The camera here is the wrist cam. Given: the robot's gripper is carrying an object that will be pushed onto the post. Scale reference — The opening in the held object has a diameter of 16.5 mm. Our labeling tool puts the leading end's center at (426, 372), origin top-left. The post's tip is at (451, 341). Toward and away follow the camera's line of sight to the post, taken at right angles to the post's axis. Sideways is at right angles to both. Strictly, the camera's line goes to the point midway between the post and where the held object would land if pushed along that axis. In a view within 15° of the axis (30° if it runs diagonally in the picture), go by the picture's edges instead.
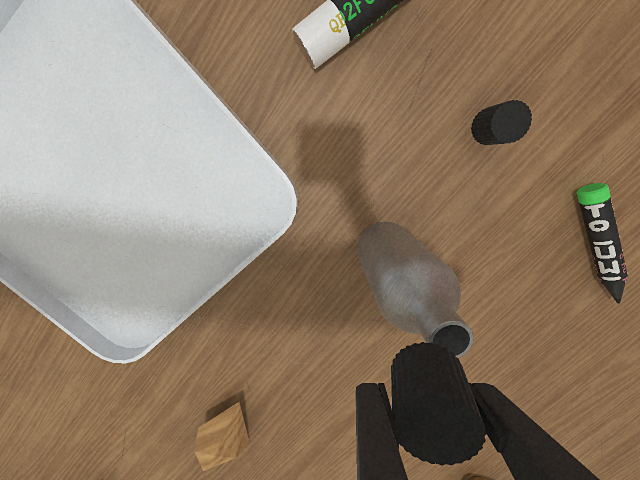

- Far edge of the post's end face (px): (460, 357)
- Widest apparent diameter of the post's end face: 46 px
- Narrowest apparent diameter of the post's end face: 38 px
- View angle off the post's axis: 41 degrees
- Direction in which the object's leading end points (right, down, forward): [0.21, -0.27, 0.94]
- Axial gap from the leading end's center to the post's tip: 6.4 mm
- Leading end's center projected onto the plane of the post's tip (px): (419, 358)
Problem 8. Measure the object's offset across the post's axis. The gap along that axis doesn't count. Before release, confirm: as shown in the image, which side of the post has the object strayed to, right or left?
Left
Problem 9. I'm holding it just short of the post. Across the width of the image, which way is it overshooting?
To the left.
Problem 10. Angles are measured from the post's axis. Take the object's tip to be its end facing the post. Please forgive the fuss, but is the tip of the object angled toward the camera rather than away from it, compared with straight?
No
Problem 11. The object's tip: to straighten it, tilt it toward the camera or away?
Toward, by 7°.
